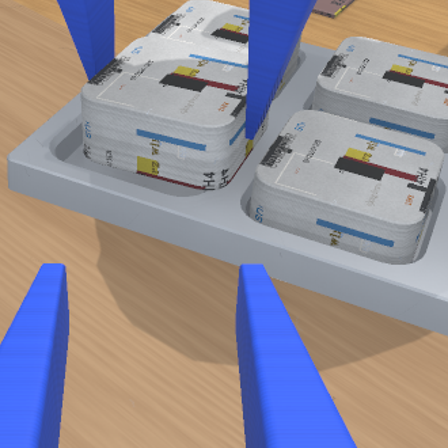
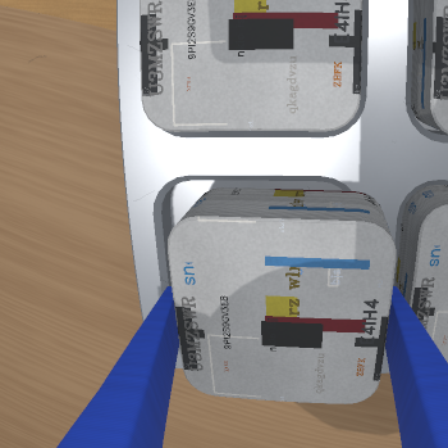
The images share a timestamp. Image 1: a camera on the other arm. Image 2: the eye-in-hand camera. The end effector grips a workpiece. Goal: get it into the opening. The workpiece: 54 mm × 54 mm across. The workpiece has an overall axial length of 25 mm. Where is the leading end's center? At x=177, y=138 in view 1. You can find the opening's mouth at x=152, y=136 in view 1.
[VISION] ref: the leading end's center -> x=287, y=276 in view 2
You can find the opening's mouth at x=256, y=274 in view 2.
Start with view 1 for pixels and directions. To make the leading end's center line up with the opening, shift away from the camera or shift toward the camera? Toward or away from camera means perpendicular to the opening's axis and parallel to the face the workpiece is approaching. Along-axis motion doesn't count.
Away

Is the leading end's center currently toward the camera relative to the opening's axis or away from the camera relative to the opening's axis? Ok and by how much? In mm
Toward, 3.2 mm

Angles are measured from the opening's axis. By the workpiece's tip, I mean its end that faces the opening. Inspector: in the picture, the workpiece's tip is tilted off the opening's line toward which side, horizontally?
Right

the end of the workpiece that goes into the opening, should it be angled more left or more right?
left
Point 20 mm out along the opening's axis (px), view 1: x=156, y=88
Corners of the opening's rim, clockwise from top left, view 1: x=44, y=152, x=118, y=84, x=253, y=122, x=195, y=199
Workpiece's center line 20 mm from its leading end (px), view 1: x=178, y=89
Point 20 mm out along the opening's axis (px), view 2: x=249, y=307
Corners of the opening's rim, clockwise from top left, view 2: x=156, y=182, x=355, y=183, x=344, y=352, x=175, y=347
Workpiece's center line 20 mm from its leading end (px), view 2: x=281, y=312
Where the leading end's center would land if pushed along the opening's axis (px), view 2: x=287, y=274
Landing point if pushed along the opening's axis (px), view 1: x=177, y=143
